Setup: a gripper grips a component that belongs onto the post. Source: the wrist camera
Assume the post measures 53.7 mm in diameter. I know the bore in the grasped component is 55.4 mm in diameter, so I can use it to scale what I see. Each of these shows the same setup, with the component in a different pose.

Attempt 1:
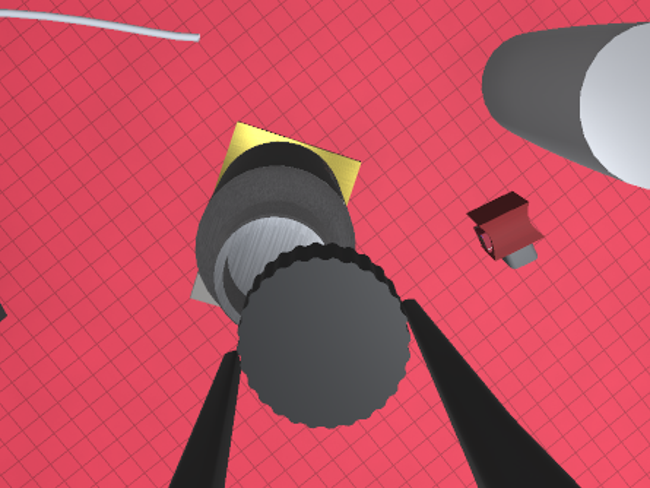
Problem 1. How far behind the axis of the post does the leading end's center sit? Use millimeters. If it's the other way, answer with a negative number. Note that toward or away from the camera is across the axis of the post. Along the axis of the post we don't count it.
2.8

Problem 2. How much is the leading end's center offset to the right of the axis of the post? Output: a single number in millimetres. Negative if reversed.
18.9

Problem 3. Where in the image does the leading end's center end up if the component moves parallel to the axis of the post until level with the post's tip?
(317, 280)

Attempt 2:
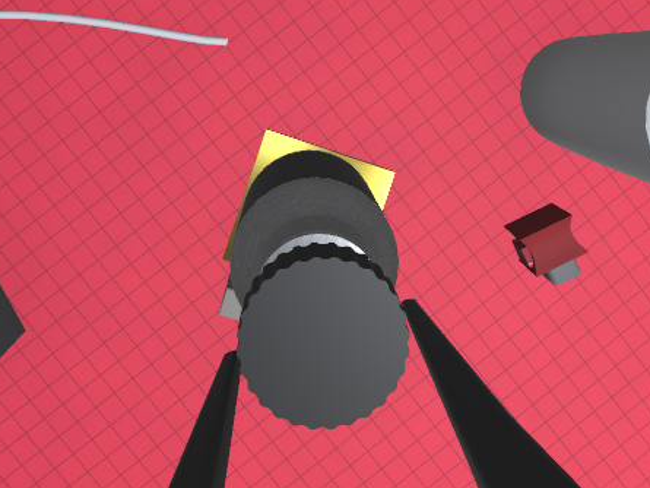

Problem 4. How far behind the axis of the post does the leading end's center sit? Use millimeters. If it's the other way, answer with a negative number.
0.0

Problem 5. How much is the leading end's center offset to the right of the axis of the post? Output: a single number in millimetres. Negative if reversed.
0.0

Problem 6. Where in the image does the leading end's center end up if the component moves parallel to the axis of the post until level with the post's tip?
(318, 297)

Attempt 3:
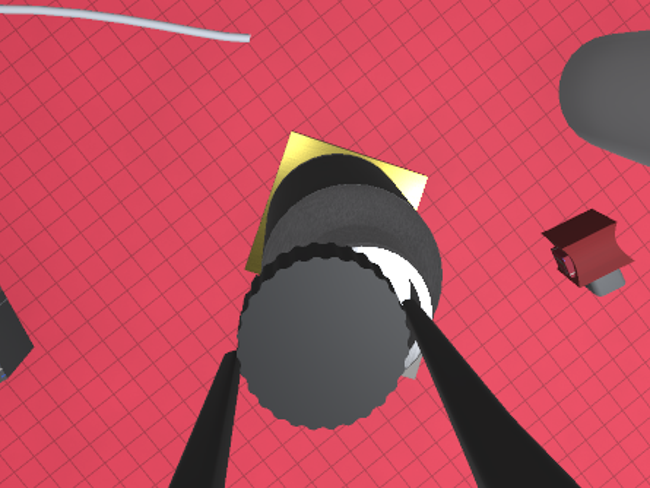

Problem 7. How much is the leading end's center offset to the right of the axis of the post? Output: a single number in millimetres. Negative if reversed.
-15.8

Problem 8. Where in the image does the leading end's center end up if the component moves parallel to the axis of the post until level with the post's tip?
(320, 321)

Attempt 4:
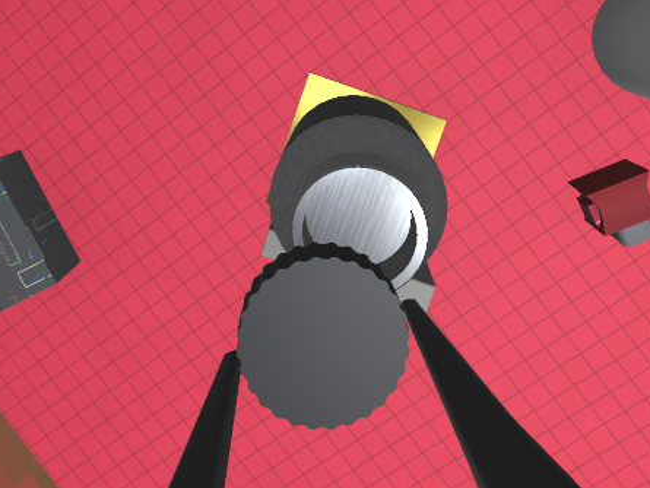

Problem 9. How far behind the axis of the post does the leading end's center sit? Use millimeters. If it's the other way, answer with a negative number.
29.5

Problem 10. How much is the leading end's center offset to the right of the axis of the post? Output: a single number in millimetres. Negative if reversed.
-13.8

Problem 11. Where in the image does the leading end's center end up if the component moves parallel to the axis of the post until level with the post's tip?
(322, 305)

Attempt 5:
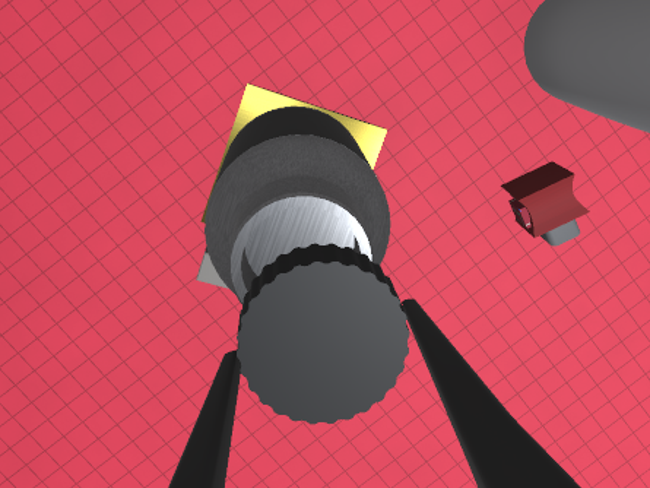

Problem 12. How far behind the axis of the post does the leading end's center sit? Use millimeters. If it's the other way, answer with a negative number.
22.3

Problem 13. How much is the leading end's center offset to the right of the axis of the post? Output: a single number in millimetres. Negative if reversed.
4.6

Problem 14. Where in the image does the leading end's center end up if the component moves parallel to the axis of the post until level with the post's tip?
(320, 320)
